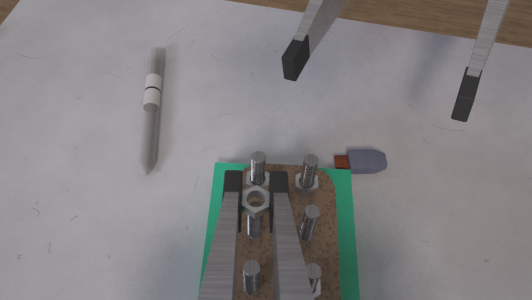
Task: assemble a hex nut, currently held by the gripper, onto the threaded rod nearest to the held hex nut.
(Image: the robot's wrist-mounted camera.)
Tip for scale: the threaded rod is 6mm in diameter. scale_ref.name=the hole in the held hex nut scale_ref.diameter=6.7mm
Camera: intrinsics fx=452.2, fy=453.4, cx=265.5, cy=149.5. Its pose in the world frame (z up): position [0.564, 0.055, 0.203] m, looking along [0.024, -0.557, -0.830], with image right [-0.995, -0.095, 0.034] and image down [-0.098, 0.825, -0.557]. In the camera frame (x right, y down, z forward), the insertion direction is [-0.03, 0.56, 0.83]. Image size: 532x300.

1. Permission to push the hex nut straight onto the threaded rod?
Yes. It's lined up and straight, so guide it straight on.

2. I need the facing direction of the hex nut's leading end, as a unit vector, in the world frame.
[0.00, 0.00, -1.00]

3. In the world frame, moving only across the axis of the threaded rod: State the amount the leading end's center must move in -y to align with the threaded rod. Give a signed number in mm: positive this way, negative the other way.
0.3

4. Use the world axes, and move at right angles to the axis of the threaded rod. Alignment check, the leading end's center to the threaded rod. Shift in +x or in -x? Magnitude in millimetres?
+x, 0.1 mm

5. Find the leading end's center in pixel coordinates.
(255, 205)

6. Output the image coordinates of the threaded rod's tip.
(255, 207)

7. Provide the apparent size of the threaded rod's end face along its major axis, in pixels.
16 px

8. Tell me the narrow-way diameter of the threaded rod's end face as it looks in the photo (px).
14 px

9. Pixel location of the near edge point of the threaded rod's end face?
(255, 215)

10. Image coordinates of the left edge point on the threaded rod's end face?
(247, 207)

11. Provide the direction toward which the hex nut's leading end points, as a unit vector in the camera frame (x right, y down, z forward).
[-0.03, 0.56, 0.83]

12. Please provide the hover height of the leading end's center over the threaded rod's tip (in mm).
2.7 mm

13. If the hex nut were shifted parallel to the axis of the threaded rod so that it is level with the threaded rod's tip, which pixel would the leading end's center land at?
(255, 208)

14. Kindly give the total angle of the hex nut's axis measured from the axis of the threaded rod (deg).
0°
